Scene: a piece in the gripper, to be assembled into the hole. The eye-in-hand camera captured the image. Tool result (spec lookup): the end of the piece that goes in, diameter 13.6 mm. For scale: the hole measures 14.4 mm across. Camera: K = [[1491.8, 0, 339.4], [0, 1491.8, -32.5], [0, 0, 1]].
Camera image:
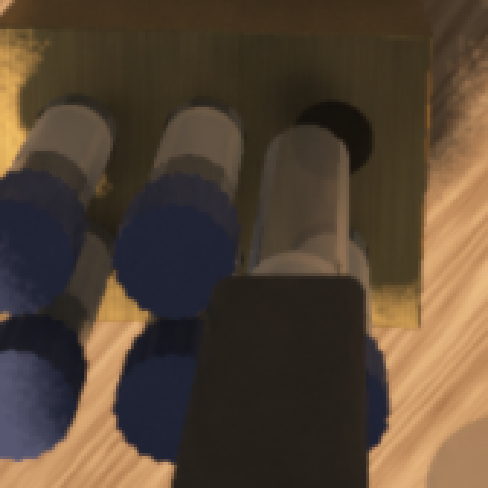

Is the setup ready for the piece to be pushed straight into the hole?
No. Swing the piece's tail end 2° toward the viewer, pivoting on its tip. Shift the piece 4.2 mm to the right and 1.7 mm away from the viewer. Then guide it straight in.
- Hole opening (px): (332, 140)
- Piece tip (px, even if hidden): (307, 162)
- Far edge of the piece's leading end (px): (307, 197)
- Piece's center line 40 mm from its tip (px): (297, 271)
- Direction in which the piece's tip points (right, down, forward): [0.01, -0.25, 0.97]
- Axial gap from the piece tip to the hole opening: 16.4 mm
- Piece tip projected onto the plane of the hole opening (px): (308, 130)
